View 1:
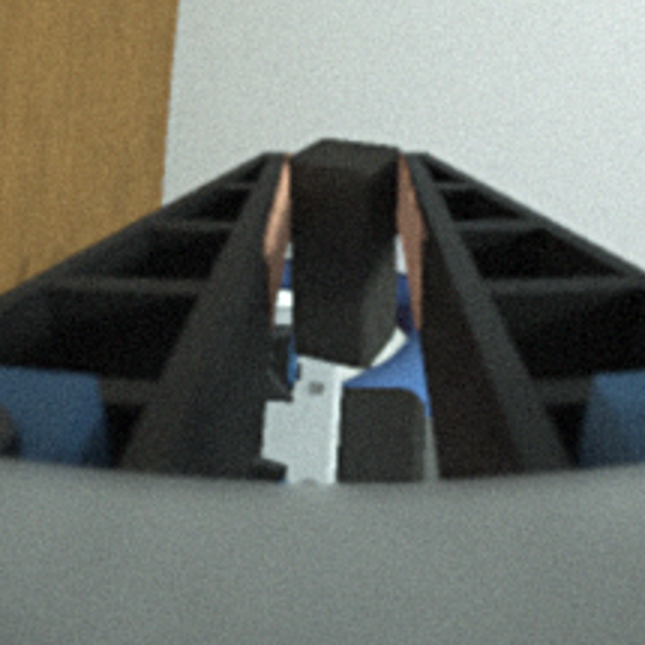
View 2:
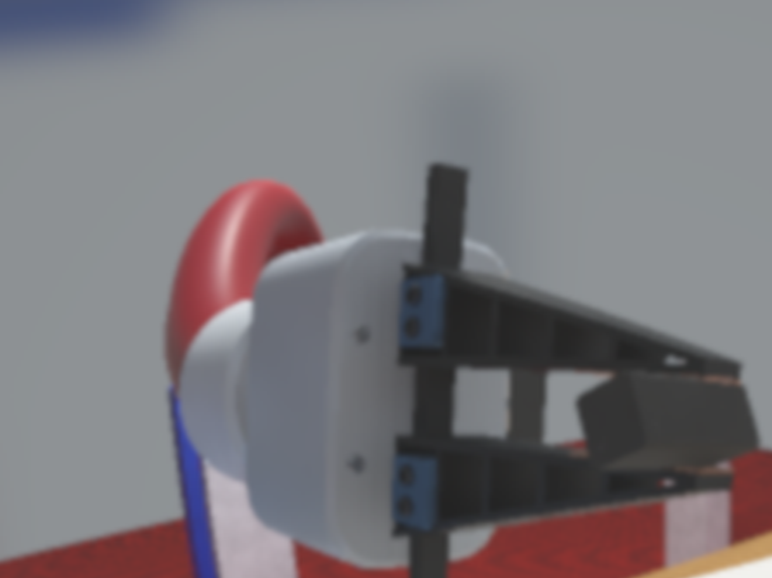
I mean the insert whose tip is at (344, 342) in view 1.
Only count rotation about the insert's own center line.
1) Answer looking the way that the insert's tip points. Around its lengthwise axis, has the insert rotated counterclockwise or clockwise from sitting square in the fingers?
clockwise
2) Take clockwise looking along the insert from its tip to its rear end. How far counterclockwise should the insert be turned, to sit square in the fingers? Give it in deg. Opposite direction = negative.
-24
